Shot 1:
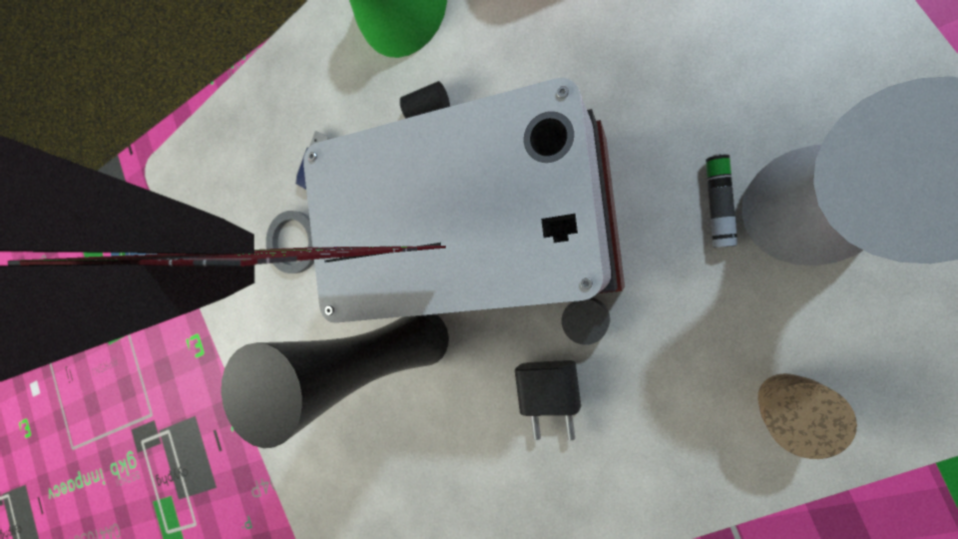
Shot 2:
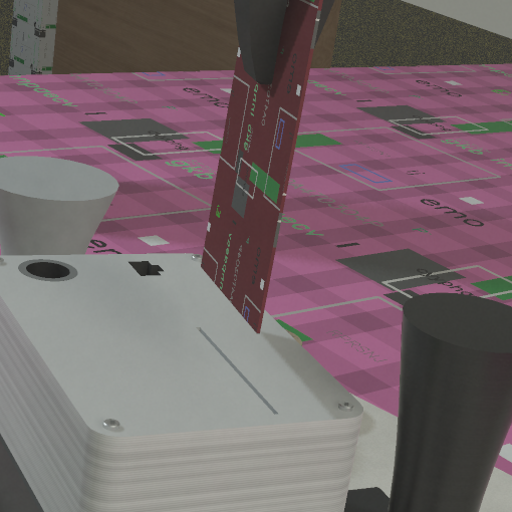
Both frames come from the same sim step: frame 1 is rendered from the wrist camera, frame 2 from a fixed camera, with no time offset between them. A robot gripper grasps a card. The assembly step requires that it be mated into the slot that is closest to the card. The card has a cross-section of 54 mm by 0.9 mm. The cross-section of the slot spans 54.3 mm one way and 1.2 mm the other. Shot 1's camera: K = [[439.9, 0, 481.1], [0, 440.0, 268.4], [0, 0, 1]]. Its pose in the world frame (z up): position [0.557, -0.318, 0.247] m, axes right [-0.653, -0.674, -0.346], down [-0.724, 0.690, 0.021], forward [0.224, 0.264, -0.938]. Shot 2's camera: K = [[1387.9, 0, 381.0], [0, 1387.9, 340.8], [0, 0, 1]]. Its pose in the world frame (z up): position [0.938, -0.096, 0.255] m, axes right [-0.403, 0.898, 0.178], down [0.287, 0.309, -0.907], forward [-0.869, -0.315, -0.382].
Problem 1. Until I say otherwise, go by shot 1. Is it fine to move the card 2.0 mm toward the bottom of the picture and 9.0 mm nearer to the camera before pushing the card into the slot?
No. That move goes the wrong way. Swing the card's rear end 3° toward the top of the picture and 4° further from the camera, pivoting on its leading end. Turn it 7° anticlockwise, as seen from its rear end. Move the card 2.0 mm toward the bottom of the picture and 9.0 mm further from the camera. Then push it straight in.
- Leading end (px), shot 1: x=375, y=247
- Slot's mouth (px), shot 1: x=379, y=253
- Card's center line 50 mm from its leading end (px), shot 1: x=270, y=253
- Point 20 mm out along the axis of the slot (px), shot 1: x=347, y=252
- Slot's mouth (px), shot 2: x=235, y=368
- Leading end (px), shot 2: x=228, y=298
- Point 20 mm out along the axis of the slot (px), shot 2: x=245, y=301
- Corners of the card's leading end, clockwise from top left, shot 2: x=201, y=268, x=204, y=269, x=258, y=332, x=254, y=332
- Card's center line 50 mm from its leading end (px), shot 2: x=260, y=119
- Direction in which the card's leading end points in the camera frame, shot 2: [-0.20, 0.93, 0.30]
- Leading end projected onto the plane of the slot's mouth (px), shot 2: x=220, y=354
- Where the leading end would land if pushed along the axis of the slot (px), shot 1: x=399, y=248
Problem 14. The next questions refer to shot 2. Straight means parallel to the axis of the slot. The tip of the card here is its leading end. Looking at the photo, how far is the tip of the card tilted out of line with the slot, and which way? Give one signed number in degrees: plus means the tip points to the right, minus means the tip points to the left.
-2°
